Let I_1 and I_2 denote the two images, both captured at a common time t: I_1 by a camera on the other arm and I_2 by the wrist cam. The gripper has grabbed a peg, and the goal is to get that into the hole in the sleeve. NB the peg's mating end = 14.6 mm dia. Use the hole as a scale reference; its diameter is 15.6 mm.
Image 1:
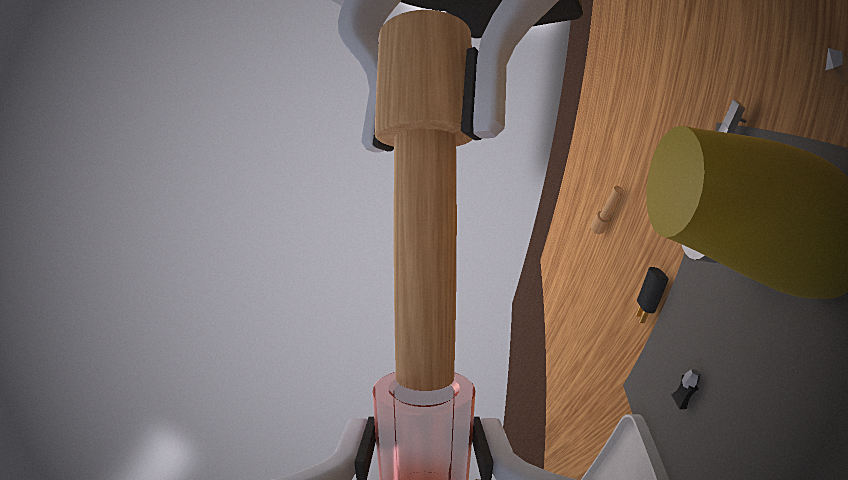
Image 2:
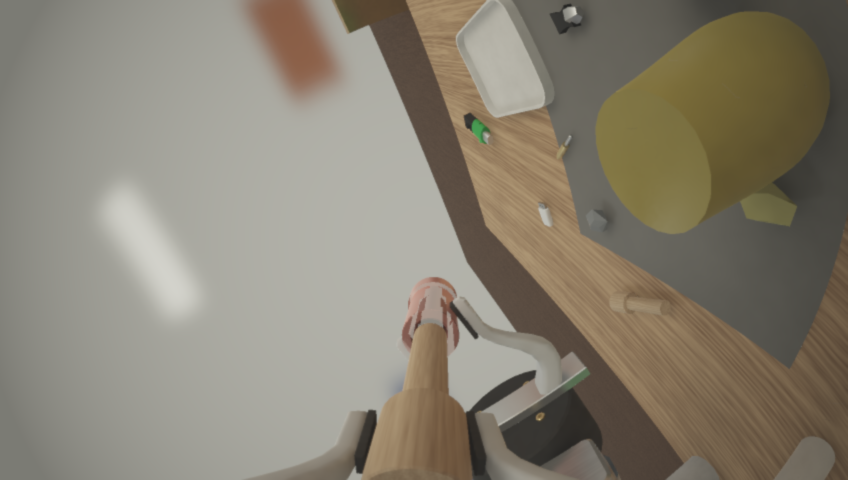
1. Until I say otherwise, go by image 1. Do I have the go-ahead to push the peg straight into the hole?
Yes. It's lined up and straight, so slide it straight in.
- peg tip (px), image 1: (424, 377)
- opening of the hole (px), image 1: (423, 387)
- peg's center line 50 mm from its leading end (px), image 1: (425, 173)
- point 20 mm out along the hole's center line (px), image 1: (423, 312)
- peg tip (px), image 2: (430, 338)
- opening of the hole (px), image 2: (430, 336)
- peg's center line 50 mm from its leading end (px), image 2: (424, 404)
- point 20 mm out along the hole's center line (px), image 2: (428, 356)
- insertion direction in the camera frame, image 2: [0.05, -0.12, 0.99]
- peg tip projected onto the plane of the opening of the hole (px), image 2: (430, 335)
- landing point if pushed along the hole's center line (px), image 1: (424, 387)
